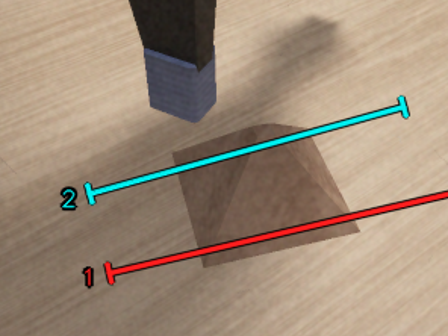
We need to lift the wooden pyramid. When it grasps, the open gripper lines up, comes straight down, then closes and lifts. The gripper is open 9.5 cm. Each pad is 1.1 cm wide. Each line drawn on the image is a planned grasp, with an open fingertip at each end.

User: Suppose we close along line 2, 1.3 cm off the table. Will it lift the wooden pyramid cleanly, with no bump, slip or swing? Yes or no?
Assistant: No
